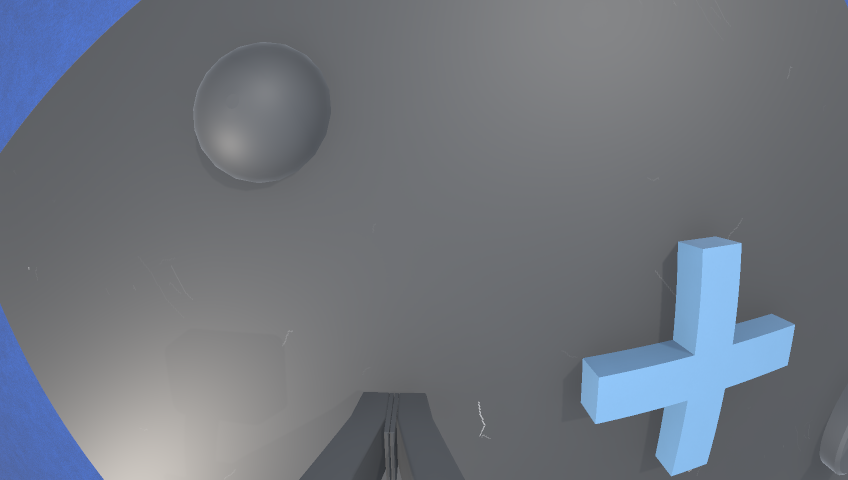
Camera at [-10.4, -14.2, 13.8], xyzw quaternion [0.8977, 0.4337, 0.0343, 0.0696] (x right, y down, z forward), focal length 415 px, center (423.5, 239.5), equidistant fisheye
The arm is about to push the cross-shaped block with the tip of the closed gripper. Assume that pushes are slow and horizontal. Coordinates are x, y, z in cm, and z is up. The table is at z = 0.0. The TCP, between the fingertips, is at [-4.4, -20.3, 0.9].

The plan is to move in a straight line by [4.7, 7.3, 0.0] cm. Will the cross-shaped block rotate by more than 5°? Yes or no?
No
